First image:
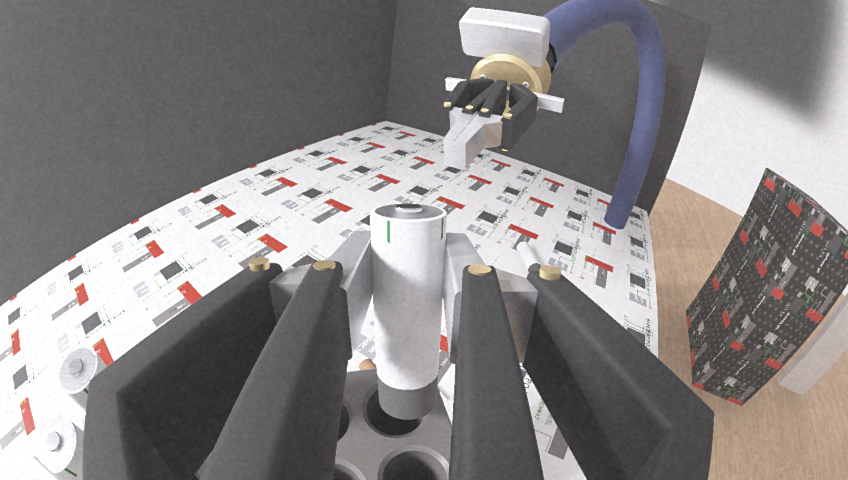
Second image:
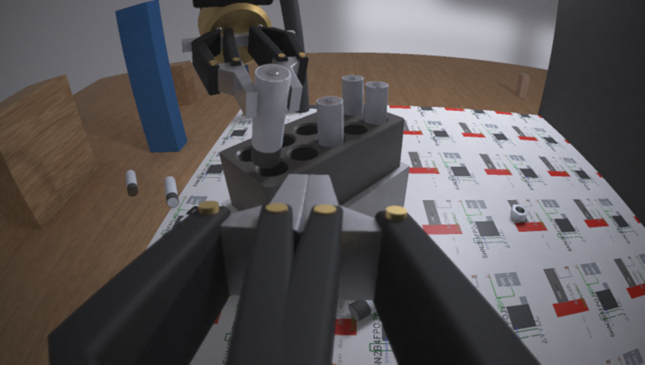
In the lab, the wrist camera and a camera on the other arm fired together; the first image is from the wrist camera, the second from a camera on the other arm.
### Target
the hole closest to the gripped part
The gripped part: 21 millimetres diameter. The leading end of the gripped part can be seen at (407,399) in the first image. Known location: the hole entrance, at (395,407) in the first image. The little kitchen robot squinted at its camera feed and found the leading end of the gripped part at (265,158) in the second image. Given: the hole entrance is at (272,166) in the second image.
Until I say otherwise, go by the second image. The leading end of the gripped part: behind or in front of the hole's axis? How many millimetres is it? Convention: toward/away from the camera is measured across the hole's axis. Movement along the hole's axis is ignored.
In front, 0.7 mm

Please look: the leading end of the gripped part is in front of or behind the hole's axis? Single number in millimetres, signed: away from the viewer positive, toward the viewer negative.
-0.7

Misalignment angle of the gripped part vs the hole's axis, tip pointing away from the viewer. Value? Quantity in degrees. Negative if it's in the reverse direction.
+15

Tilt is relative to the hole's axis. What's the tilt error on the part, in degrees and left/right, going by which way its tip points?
9° left

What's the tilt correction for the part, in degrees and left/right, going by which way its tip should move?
9° right
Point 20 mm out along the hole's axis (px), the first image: (398,382)
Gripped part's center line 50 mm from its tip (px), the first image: (408,277)
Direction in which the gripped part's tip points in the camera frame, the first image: [-0.03, 0.95, 0.31]
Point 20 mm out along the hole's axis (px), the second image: (269,142)
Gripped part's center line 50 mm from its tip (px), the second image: (270,100)
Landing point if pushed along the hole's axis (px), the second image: (267,168)
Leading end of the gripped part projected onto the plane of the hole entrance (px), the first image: (406,409)
